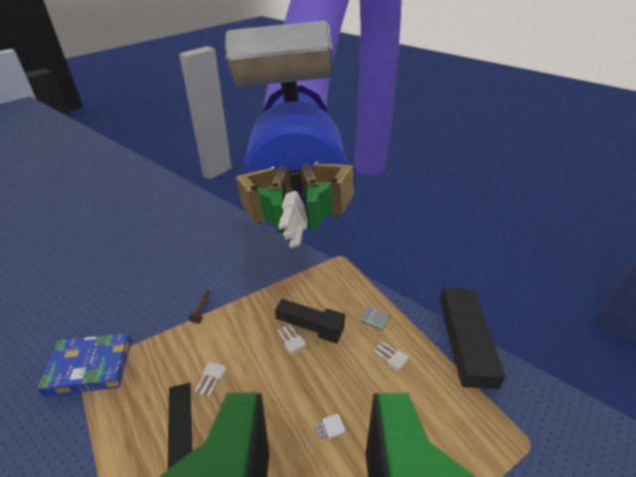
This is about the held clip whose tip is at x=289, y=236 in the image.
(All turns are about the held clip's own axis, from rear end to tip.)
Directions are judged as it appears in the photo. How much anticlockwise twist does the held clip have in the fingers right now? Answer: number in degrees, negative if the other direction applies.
19
